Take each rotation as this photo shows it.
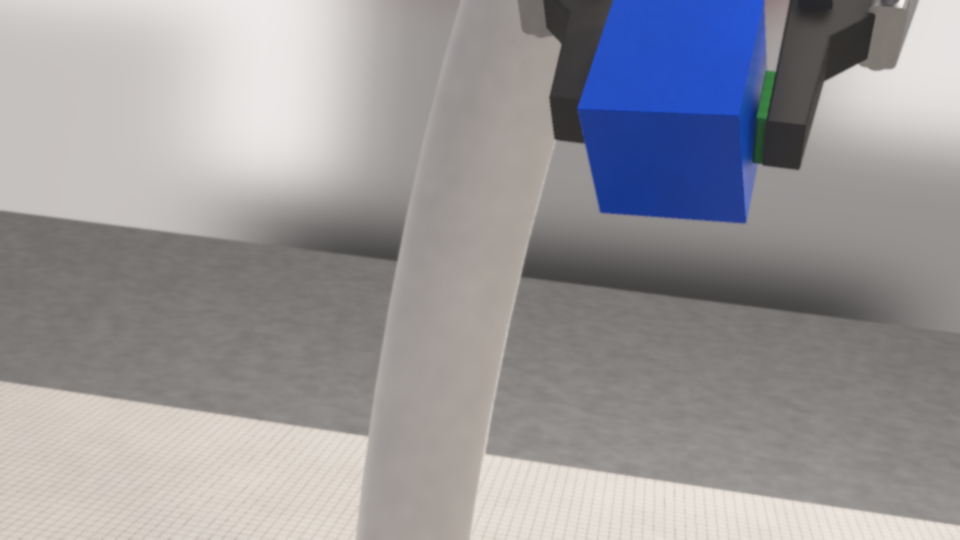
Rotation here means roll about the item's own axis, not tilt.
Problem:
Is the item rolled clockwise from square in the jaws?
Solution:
no

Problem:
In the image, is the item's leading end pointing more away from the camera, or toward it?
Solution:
toward

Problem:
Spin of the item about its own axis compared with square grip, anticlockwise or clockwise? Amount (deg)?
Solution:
anticlockwise, 5.8°
